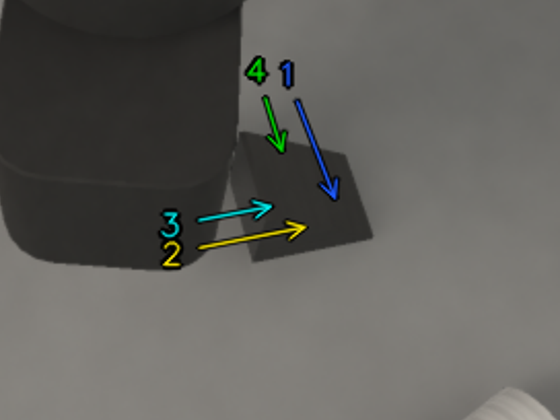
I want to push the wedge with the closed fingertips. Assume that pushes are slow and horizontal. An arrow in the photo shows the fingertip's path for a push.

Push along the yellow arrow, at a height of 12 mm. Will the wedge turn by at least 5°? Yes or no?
Yes

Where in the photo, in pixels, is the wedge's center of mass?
[287, 197]

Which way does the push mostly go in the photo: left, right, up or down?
right

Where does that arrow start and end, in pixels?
From [199, 247] to [304, 227]
